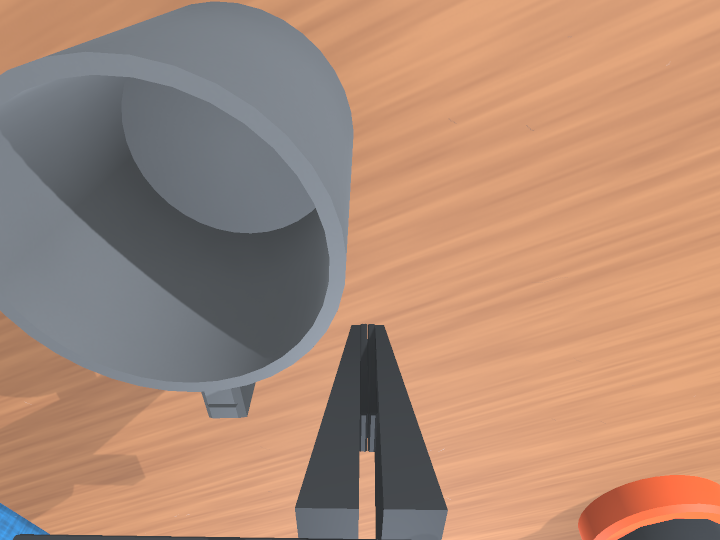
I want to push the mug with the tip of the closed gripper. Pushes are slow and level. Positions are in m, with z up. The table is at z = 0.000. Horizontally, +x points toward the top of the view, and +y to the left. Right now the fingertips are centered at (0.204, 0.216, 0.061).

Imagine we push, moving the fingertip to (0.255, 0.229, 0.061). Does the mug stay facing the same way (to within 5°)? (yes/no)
no

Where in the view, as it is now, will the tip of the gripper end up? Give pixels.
(309, 172)

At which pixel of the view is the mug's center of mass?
(215, 191)

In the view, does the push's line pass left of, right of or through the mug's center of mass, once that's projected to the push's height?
Right of it
